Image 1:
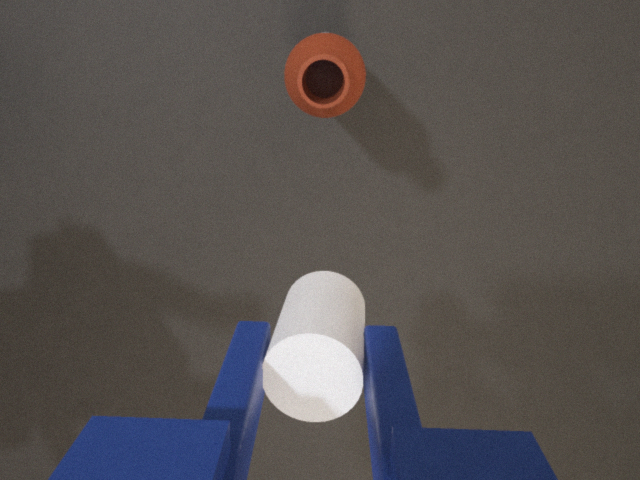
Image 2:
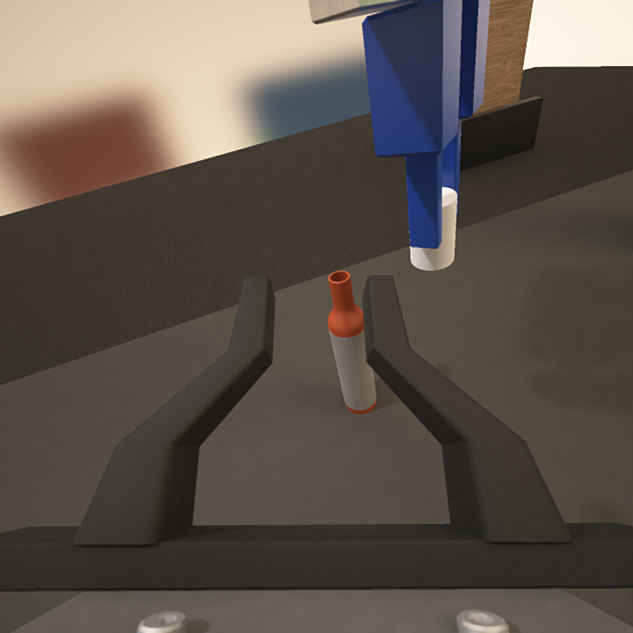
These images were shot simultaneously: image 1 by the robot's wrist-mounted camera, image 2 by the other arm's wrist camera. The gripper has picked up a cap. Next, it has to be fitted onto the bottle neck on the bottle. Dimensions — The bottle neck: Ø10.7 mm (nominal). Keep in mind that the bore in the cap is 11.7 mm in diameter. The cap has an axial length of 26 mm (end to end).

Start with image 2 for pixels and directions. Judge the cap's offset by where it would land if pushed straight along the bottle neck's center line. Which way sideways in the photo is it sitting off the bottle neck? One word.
right
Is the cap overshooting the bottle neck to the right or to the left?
right
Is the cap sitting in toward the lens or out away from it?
in
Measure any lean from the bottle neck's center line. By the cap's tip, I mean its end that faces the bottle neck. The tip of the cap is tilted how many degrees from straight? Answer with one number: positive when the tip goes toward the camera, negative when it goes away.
-3.7°
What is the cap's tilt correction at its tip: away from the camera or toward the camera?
The tip needs 3.7° toward the camera.
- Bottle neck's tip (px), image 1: [323, 82]
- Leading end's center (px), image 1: [325, 307]
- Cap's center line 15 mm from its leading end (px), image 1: [318, 344]
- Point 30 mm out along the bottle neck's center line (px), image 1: [320, 92]
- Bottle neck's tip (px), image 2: [339, 276]
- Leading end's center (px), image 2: [432, 258]
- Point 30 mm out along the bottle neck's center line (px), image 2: [329, 218]
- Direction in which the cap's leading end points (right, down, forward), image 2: [0.22, 0.72, 0.66]
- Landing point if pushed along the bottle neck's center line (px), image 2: [431, 288]
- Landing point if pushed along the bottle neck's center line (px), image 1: [325, 279]
